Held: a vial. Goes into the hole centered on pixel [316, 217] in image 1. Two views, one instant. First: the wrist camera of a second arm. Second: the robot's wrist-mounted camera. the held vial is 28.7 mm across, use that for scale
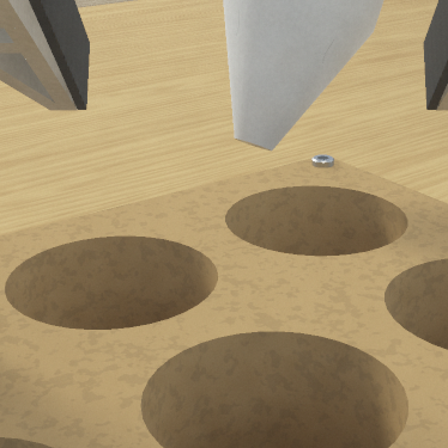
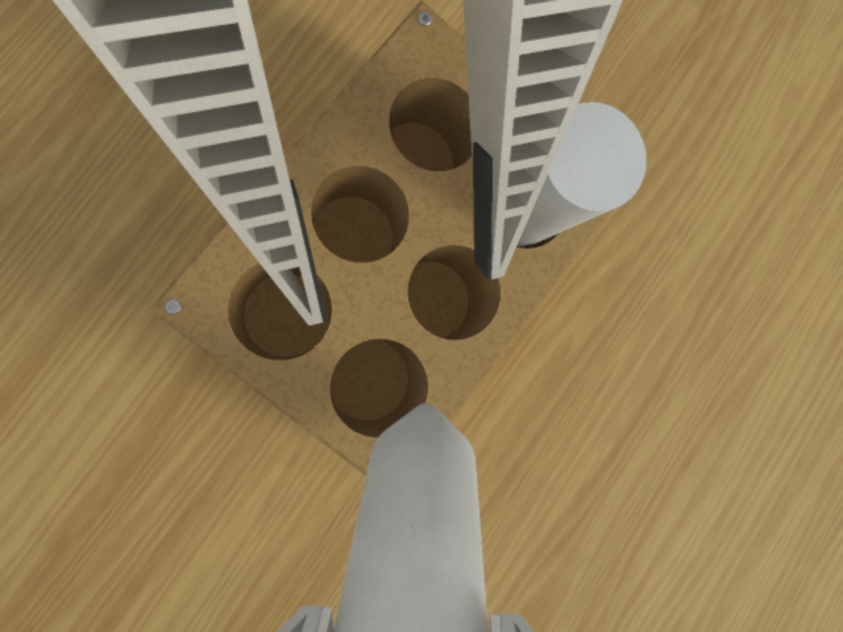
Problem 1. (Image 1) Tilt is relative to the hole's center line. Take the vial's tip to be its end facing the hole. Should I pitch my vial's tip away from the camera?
Yes.
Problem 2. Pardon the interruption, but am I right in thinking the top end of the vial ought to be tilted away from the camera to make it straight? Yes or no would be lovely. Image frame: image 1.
No
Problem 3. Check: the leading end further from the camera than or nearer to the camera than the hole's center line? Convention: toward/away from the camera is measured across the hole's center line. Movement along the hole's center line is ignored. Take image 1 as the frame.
Further
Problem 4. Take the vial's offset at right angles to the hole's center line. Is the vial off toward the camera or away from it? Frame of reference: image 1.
away
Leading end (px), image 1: [253, 144]
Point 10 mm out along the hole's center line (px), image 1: [317, 164]
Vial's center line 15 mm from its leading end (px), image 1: [278, 65]
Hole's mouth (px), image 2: [379, 388]
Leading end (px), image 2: [426, 413]
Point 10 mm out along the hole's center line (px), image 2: [383, 390]
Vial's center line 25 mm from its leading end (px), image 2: [422, 461]
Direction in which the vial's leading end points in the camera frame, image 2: [0.04, -0.38, 0.93]
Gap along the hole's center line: 10.1 mm
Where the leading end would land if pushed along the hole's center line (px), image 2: [420, 409]
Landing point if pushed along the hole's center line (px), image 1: [253, 196]
